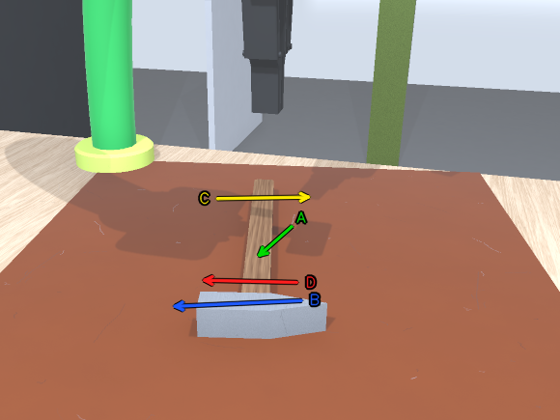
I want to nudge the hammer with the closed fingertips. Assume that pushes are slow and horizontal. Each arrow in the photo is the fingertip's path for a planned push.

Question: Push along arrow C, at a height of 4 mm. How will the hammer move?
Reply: It slides, and turns clockwise by about 15° (seen from above).
